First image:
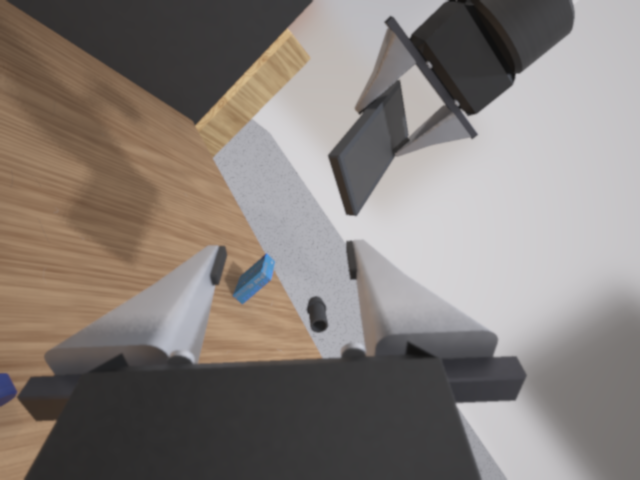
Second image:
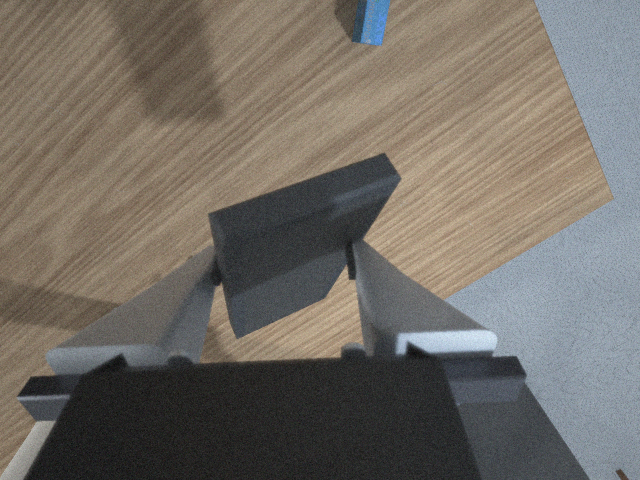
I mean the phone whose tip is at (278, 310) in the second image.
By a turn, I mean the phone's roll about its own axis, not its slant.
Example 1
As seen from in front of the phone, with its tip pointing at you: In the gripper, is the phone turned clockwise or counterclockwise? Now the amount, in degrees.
clockwise, 25°
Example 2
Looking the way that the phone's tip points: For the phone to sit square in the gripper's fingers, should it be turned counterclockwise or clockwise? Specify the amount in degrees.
clockwise, 25°
